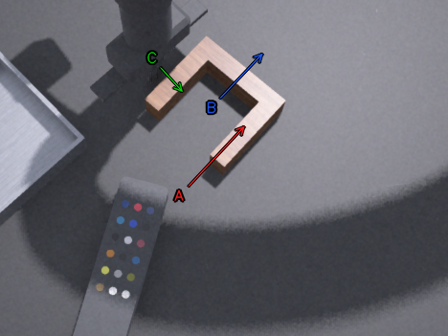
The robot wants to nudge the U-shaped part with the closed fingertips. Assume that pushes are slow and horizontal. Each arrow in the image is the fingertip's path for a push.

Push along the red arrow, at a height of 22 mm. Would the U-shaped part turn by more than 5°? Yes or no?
Yes
